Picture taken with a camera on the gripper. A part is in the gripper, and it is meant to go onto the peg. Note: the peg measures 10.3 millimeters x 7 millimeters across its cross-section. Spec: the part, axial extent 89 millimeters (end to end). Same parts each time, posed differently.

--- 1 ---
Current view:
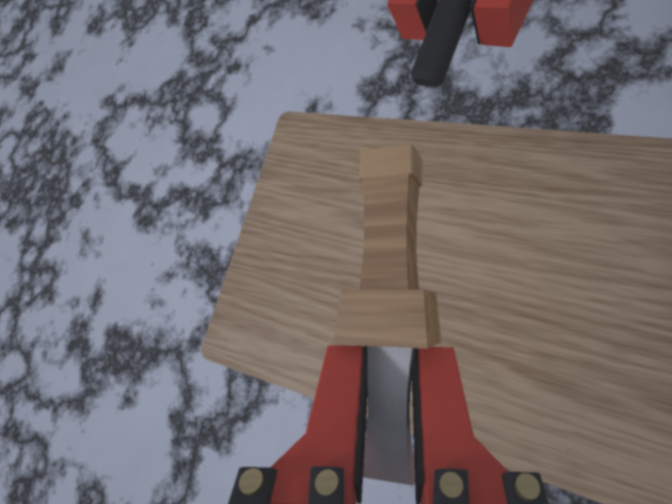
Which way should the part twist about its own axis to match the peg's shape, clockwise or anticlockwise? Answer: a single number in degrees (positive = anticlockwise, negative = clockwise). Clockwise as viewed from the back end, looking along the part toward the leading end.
+3
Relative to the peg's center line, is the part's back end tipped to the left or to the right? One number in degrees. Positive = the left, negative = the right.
-19
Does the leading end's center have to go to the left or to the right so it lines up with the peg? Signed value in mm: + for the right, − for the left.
+1.3
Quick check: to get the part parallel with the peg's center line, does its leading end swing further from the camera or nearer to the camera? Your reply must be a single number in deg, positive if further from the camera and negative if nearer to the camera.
-5
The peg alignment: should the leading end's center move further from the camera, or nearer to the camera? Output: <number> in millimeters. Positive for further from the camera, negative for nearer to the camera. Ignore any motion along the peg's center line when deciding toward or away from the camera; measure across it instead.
-3.8
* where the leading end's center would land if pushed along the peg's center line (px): [418, 87]

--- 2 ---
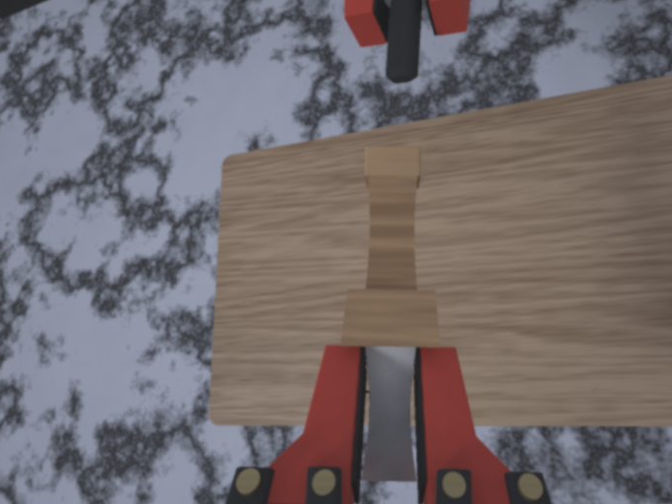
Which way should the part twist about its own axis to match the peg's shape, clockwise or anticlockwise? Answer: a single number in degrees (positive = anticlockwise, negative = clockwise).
+17
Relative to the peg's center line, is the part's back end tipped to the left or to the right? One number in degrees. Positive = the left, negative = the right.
-3
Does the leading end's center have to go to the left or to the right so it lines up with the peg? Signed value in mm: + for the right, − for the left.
+1.1
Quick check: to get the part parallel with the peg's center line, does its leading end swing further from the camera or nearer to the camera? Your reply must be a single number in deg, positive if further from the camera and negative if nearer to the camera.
0
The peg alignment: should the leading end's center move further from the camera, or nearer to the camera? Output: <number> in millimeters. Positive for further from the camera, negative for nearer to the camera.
+1.7
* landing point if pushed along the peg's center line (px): [398, 76]

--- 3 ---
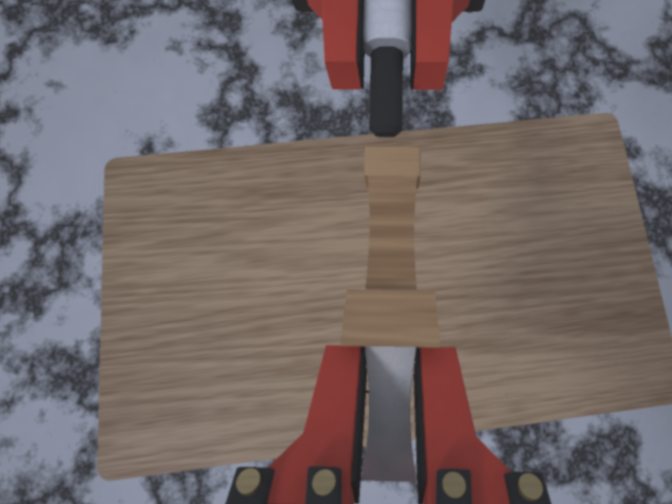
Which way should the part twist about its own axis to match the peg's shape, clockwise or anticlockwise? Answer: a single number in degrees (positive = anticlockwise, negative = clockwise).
0
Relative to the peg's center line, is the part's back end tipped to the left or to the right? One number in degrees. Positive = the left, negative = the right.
0
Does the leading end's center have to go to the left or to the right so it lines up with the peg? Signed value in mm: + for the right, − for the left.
-2.3
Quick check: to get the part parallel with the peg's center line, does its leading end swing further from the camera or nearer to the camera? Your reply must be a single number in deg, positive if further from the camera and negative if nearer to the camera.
0
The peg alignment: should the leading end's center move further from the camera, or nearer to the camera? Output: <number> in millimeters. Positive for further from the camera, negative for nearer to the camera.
+2.8
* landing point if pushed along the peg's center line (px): [393, 130]

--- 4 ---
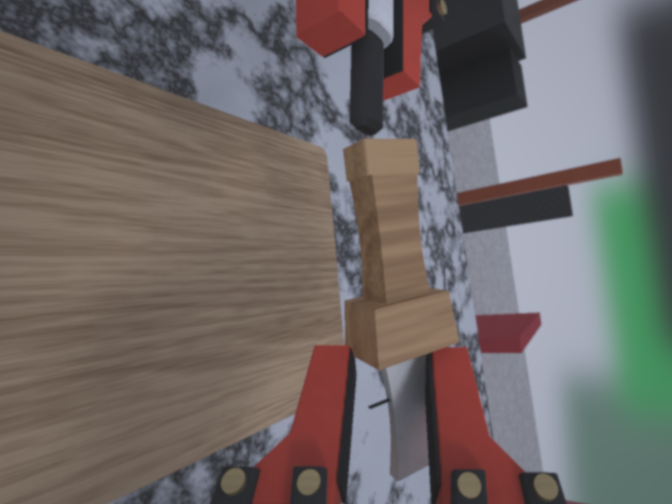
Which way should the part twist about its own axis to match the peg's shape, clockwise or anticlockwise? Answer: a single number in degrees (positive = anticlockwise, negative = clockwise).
-24
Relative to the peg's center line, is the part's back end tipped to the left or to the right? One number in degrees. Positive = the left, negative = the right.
-7
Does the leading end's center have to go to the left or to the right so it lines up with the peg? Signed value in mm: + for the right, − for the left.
-3.4
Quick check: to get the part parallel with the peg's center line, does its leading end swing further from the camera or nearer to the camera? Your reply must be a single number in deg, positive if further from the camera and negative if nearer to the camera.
+14
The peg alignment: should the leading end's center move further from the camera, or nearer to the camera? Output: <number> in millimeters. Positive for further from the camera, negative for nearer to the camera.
+2.6
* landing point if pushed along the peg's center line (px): [379, 126]

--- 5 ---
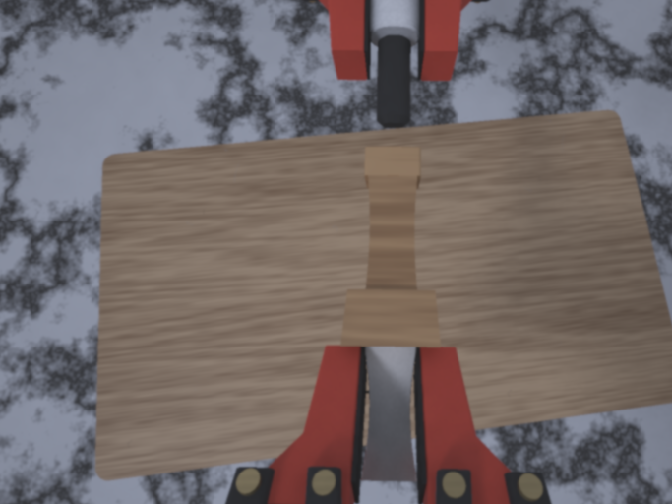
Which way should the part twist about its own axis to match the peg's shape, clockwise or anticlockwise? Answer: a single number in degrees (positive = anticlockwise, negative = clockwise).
0
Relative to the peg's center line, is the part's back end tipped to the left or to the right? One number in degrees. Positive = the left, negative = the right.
0
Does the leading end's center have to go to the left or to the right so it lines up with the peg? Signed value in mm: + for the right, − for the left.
0.0
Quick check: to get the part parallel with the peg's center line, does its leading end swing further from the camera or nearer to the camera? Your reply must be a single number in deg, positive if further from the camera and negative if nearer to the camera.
0
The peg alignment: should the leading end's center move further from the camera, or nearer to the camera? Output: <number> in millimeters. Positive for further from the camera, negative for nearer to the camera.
0.0
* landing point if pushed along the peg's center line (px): [393, 125]
